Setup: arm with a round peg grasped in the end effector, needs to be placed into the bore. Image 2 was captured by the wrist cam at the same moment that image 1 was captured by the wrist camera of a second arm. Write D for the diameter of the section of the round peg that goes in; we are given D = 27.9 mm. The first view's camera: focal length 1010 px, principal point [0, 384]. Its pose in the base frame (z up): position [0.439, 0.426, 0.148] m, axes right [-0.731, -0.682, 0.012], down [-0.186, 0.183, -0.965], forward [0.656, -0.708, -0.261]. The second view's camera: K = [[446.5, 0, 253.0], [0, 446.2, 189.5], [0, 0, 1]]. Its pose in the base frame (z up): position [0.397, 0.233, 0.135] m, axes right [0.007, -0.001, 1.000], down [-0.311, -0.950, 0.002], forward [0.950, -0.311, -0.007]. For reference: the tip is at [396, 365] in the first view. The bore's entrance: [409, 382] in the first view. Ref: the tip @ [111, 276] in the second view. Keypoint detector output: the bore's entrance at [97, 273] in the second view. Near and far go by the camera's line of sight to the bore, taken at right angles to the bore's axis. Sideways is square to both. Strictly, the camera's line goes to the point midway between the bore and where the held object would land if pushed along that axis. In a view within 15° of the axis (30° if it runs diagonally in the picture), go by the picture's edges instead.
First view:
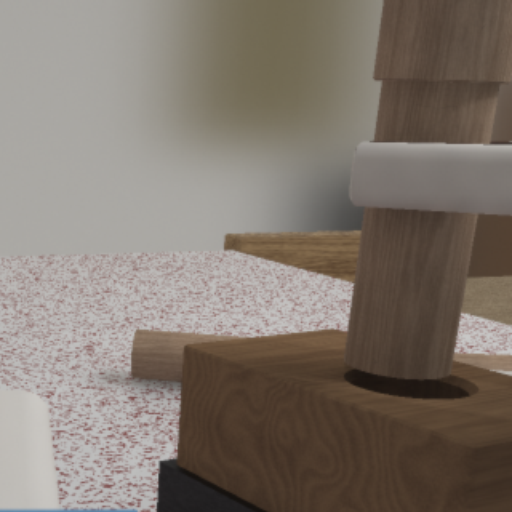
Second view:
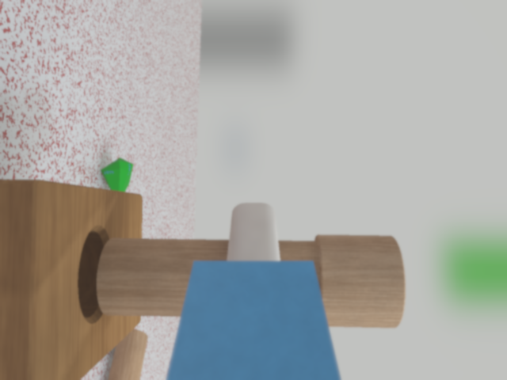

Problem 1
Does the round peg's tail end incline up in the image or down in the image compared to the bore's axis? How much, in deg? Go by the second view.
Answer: 1° down
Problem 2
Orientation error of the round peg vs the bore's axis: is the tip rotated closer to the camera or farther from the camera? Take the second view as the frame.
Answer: Farther
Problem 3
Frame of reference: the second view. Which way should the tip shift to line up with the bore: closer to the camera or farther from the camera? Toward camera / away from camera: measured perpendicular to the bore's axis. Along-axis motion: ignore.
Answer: Closer
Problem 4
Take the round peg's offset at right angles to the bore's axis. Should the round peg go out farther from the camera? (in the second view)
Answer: No
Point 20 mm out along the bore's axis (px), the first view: [418, 309]
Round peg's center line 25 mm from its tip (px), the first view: [410, 276]
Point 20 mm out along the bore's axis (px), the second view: [153, 273]
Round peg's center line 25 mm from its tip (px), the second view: [178, 277]
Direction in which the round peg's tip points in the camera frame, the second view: [-1.00, -0.01, 0.04]
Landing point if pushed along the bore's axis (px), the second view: [103, 276]
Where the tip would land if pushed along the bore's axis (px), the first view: [395, 375]
